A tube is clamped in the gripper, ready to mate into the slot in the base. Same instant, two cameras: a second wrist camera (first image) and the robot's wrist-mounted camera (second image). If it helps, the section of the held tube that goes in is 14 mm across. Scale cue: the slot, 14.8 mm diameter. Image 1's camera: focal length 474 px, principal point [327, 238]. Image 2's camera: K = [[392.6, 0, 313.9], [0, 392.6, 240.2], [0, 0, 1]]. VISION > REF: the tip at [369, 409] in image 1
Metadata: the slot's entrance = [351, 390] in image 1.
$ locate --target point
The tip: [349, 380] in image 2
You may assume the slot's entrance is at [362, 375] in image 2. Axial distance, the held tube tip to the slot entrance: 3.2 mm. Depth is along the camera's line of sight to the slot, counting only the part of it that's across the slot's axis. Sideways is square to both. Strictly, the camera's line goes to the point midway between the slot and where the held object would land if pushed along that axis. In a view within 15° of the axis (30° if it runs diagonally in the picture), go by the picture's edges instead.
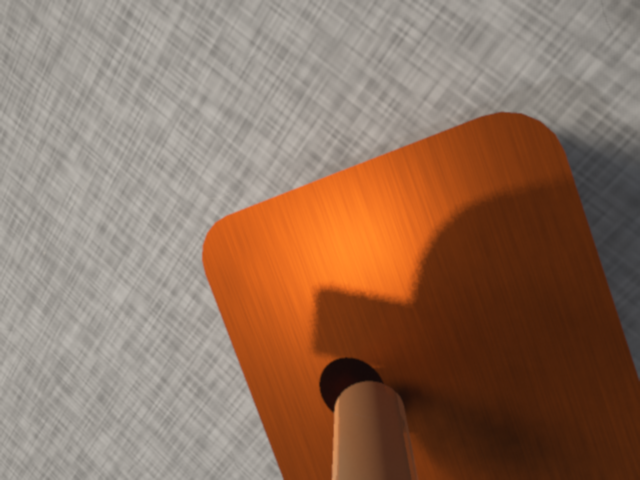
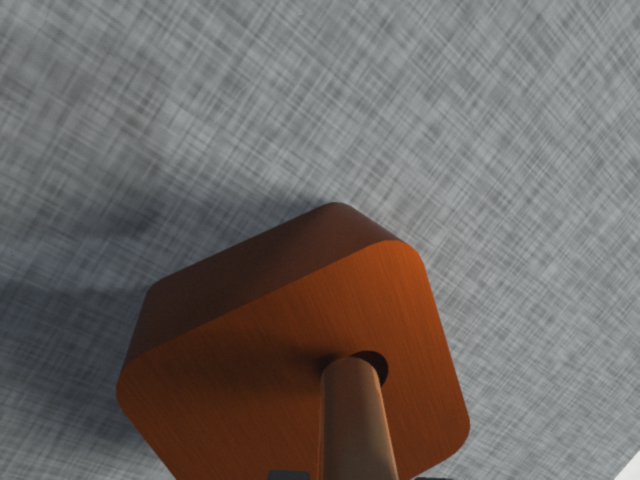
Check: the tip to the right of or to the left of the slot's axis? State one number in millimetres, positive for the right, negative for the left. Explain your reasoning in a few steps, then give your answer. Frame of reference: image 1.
Tip at [369, 409], slot at [351, 390]
Gap along the axis ≈ 3.2 mm
Pushed straight in, it lands at [372, 401]
Its miss has a component of 24.1 px to the right
Scale that way ≈ 4.85 px/mm
Offset = 24.1 / 4.85 = 5.0 mm
=> 5.0
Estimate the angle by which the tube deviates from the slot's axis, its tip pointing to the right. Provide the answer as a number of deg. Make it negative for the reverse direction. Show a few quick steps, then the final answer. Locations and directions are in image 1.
Tip at [369, 409]
10 mm back along its center line: [371, 442]
If it were straight, that would be at [356, 437]
The difference has a component of 16.4 px to the right
At about 5.64 px/mm, that's 16.4 / 5.64 = 2.9 mm
Its back end leans asin(2.9 / 10) = 17° that way, so its tip points to the left
=> -17
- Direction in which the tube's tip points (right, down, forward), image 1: [0.04, -0.25, 0.97]
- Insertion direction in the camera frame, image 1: [0.33, -0.18, 0.93]
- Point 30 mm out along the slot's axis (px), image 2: [420, 474]
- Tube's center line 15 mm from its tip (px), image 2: [352, 423]
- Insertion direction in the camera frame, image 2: [-0.25, -0.31, 0.92]
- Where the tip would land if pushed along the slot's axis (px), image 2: [345, 372]
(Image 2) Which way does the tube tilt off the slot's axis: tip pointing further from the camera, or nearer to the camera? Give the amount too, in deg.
11° further
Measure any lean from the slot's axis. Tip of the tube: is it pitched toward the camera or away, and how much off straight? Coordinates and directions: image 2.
Away, 11°
